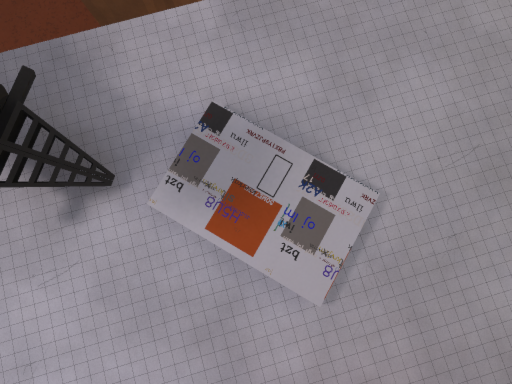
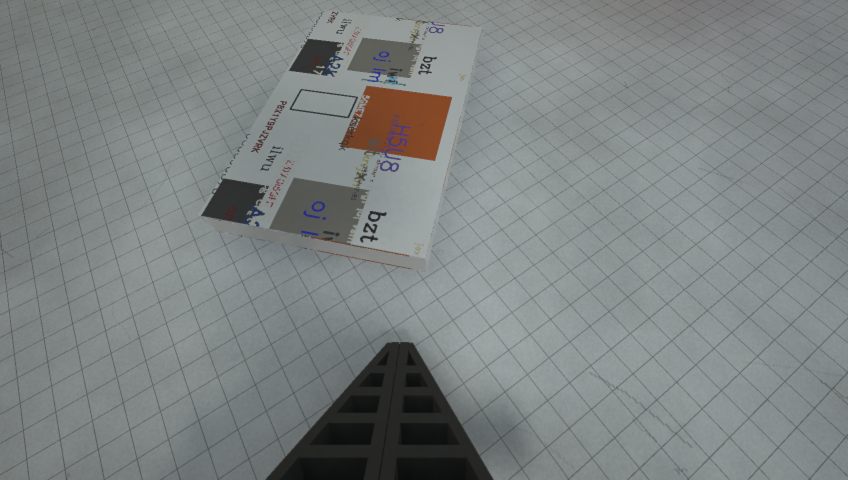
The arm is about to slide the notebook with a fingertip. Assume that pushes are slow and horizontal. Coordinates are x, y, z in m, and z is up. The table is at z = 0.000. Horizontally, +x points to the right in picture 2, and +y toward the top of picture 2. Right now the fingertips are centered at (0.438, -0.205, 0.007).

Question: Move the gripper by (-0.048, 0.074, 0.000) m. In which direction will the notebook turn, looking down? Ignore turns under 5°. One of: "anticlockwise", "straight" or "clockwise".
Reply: clockwise
